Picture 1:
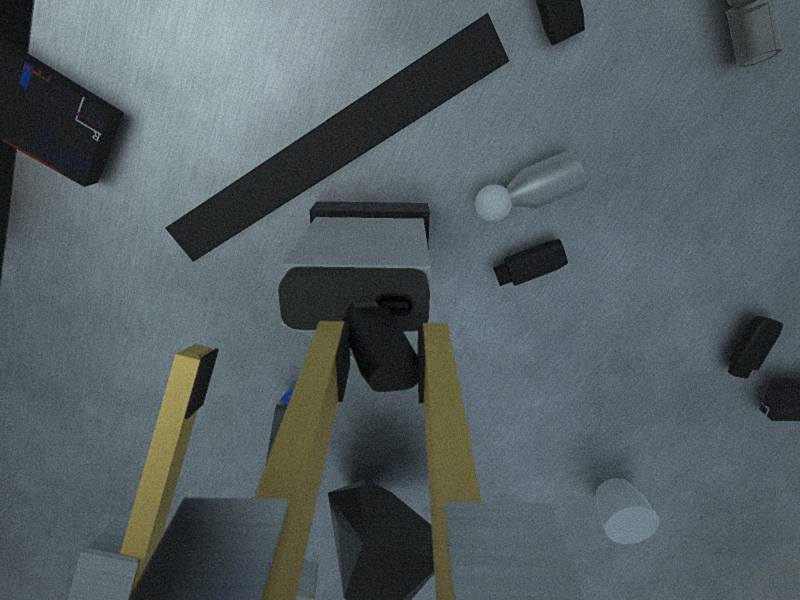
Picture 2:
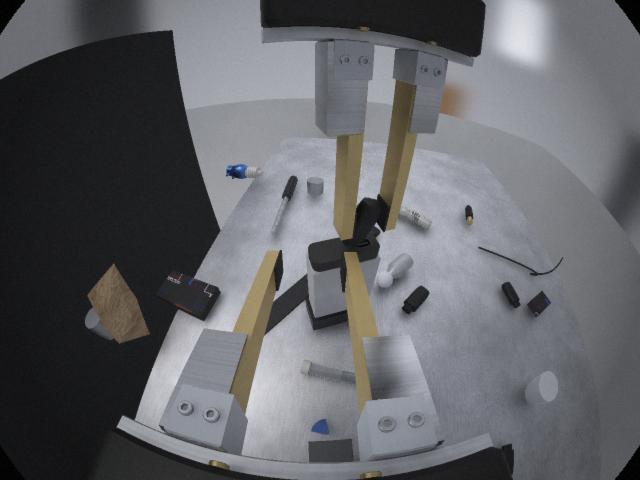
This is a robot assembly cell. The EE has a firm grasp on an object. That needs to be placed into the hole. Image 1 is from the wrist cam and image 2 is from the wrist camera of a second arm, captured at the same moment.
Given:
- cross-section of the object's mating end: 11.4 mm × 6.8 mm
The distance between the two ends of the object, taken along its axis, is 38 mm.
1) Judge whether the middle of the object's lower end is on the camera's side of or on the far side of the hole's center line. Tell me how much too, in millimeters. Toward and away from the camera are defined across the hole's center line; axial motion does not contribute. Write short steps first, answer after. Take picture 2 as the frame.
Picture 2: tip at (349, 243), hole at (362, 243)
Picture 1: tip at (363, 310), hole at (394, 306)
Let g be the gap along the axis, d the offset away from picture 2's camera, and s the offset to the right in picture 2
s ≈ -9.3 mm
In picture 2 it looks -1.9 mm out along the axis: 0.71 g + 0.7 d + 0.03 s = -1.9
In picture 1 it looks 1.8 mm out along the axis: 0.42 g - 0.81 d + 0.41 s = 1.8
Solving: g = 3.0 mm, d = -5.4 mm
Answer: camera's side, 5.4 mm
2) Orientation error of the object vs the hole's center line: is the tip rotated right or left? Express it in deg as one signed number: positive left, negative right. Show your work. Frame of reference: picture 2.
Tip at (349, 243)
30 mm back along its center line: (368, 212)
If it were straight, that would be at (353, 209)
The difference has a component of 14.8 px right
At about 1.58 px/mm, that's 14.8 / 1.58 = 9.4 mm
Its tail end leans asin(9.4 / 30) = 18° that way, so its tip points left
Answer: 18
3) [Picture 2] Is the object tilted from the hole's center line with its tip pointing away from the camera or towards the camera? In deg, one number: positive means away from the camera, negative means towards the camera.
-5
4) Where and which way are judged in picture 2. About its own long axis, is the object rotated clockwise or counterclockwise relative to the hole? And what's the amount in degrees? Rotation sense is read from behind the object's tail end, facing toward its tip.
clockwise, 7°
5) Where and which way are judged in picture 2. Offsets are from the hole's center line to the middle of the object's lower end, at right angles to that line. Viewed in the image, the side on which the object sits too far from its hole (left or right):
Left
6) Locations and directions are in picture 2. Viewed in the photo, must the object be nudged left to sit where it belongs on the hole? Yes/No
No
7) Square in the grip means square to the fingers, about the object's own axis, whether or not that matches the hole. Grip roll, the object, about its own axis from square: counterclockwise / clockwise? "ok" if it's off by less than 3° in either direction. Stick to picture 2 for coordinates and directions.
clockwise
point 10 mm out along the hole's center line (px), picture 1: (394, 319)
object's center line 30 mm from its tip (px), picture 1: (387, 361)
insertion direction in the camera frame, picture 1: [0.01, -0.41, 0.91]
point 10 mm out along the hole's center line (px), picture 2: (364, 233)
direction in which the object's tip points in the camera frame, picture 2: [-0.32, 0.68, 0.66]
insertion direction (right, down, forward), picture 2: [0.00, 0.71, 0.70]
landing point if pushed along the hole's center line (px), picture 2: (349, 246)
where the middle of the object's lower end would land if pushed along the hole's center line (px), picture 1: (363, 306)
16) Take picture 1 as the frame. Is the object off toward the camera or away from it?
away
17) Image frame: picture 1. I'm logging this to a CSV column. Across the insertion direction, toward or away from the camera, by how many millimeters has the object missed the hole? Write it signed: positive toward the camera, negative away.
-1.5
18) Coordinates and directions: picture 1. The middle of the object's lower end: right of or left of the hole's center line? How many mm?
left, 10.7 mm
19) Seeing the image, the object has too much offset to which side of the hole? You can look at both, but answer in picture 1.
The left
